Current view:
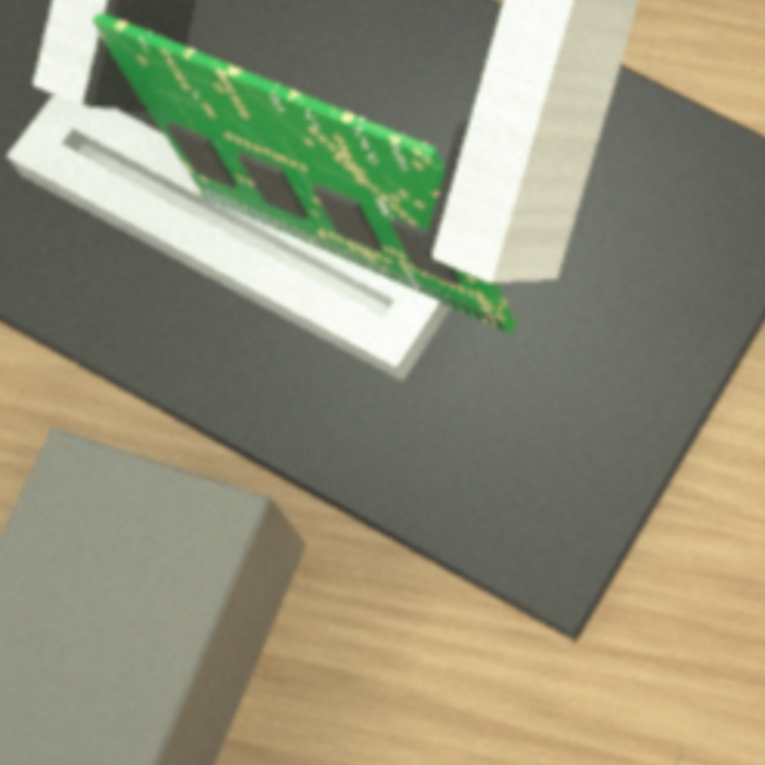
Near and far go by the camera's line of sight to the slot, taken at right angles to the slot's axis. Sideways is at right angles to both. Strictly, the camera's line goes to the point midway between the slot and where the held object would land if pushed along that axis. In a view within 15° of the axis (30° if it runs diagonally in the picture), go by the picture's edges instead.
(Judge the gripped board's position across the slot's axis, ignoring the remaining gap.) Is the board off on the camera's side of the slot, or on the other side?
the camera's side
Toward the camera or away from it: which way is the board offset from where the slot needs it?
Toward
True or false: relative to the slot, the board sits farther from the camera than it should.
False
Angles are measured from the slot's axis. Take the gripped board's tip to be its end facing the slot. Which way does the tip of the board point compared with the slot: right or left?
Right
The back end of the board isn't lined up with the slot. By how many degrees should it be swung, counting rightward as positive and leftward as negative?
+3°
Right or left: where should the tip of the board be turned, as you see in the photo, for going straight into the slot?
left
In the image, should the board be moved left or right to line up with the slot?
Left
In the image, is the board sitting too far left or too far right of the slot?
Right
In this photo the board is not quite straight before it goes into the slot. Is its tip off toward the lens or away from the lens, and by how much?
Toward the lens, 16°
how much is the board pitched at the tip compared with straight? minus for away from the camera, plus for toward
+16°
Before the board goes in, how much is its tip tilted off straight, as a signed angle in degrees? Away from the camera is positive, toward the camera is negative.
-16°
